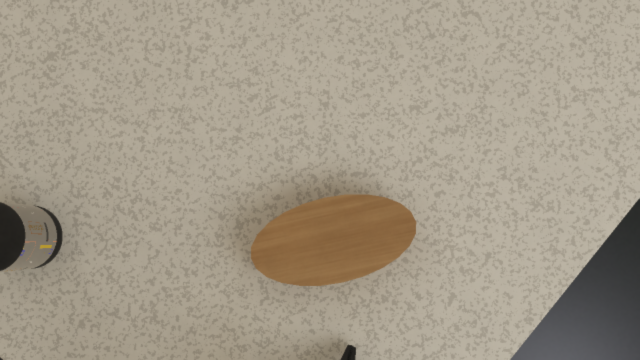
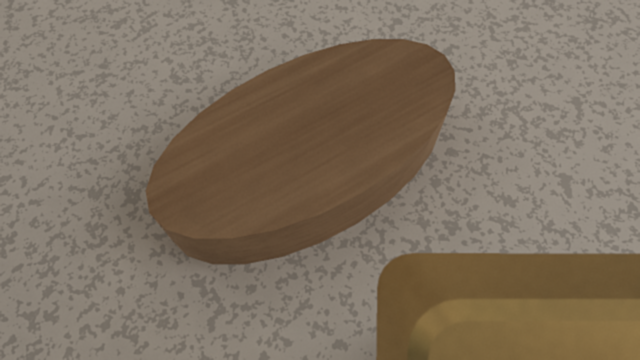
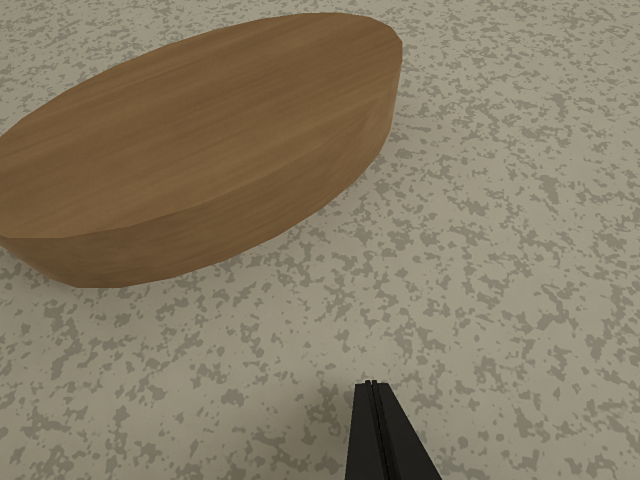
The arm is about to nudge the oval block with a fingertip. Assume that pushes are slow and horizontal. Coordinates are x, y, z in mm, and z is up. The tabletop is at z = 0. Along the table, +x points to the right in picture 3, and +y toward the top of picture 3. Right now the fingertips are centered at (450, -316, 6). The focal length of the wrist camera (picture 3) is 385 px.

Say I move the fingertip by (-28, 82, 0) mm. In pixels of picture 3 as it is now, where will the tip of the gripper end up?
(274, 151)

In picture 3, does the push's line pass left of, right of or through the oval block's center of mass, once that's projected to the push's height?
Right of it

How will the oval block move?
It slides, and turns counterclockwise by about 20° (seen from above).
